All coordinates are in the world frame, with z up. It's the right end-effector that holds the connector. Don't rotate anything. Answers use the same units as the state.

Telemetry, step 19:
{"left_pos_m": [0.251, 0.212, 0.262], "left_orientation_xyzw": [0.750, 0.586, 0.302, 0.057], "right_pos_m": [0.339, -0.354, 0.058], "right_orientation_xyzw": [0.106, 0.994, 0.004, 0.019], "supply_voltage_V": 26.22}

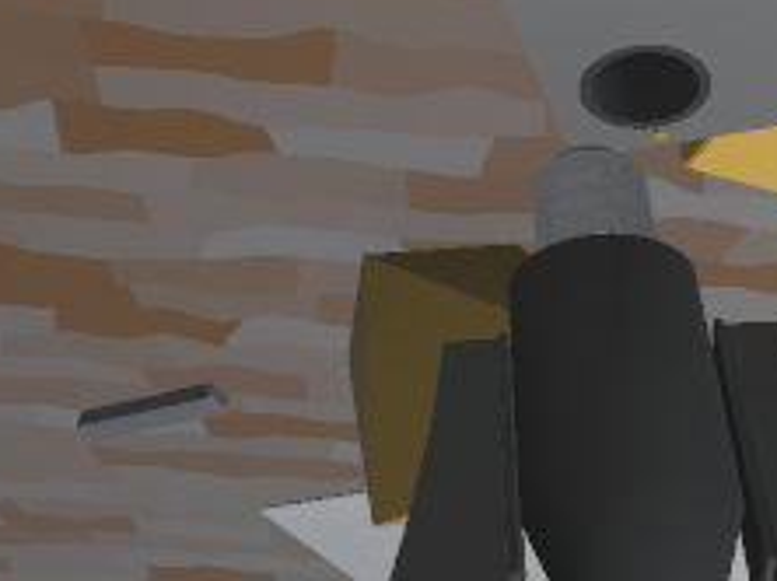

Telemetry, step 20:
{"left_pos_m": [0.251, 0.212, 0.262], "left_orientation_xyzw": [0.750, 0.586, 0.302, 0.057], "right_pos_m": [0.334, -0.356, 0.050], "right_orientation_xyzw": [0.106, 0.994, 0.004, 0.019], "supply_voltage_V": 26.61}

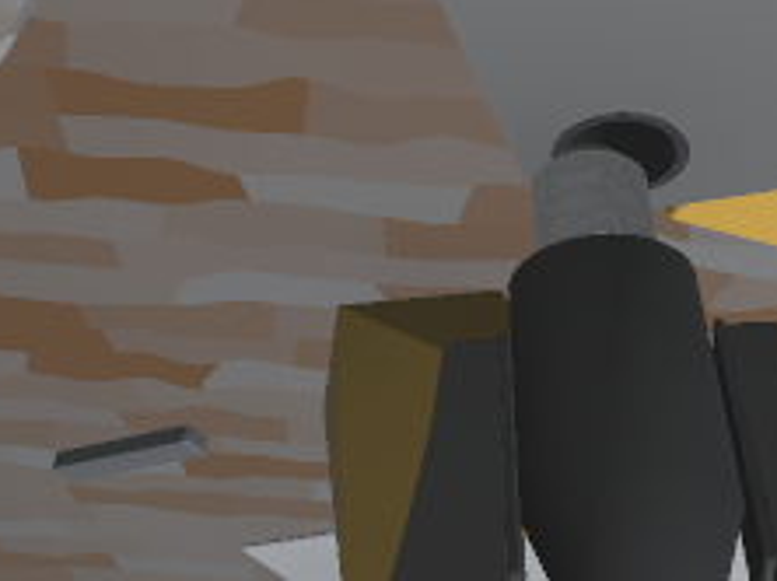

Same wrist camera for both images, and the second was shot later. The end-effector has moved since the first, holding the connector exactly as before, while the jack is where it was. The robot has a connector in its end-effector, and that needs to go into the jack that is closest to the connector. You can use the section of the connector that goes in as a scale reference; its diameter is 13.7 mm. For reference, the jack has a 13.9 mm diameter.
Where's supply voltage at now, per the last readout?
26.61 V
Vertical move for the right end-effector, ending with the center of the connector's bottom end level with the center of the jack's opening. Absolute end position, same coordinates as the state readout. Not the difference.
[0.334, -0.356, 0.048]
